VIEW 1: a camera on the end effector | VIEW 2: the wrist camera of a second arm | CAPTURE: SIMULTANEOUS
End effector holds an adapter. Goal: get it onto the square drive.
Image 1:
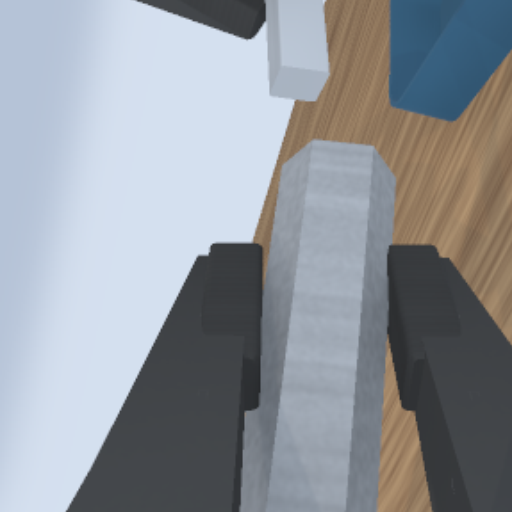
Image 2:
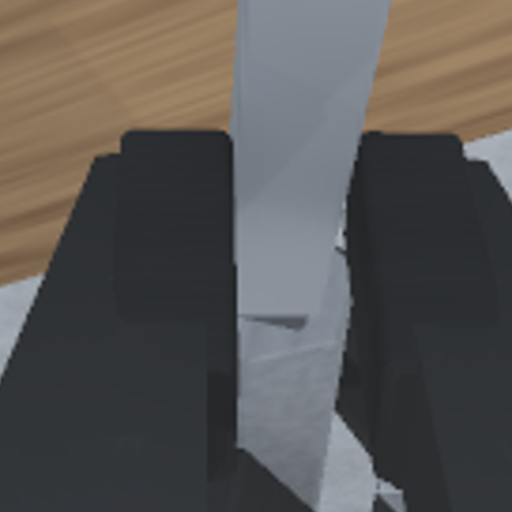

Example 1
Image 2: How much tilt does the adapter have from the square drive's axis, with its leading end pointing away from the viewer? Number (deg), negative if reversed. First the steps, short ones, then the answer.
Leading end at (269, 283)
20 mm back along its center line: (259, 411)
If it were straight, that would be at (257, 372)
The difference has a component of 38.6 px toward the viewer
At about 11.23 px/mm, that's 38.6 / 11.23 = 3.4 mm
Its back end leans asin(3.4 / 20) = 10° that way, so its leading end points away from the viewer
So: 10
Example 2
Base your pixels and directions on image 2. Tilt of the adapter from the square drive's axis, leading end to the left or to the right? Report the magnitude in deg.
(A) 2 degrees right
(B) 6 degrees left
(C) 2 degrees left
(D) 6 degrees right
C
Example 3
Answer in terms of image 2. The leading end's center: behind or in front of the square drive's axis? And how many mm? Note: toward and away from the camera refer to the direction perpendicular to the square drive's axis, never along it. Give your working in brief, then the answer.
Image 2: leading end at (269, 283), square drive at (271, 270)
Image 1: leading end at (339, 169), square drive at (299, 84)
Let g be the gap along the axis, d the offset away from image 2's camera, and s the offset to the right in image 2
s ≈ 0.0 mm
In image 2 it looks 1.0 mm out along the axis: 0.39 g - 0.92 d = 1.0
In image 1 it looks 10.4 mm out along the axis: 0.8 g + 0.11 d - 0.59 s = 10.4
Solving: g = 12.4 mm, d = 4.2 mm
So: Behind, 4.2 mm
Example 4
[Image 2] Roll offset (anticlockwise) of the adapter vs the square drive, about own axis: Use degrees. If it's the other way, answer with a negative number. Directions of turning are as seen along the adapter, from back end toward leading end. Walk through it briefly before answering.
Across its leading end, its midline runs from (191, 266) to (348, 302)
Matched to the square drive, that would run from (189, 283) to (350, 284)
So it's rolled about 15° anticlockwise
So: 15
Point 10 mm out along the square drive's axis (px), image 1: (303, 151)
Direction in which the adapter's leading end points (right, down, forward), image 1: [0.11, -0.88, 0.47]
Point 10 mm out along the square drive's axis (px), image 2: (263, 324)
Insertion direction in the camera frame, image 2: [0.03, -0.48, -0.88]
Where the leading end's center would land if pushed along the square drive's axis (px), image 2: (279, 213)
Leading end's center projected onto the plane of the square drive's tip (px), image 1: (331, 85)
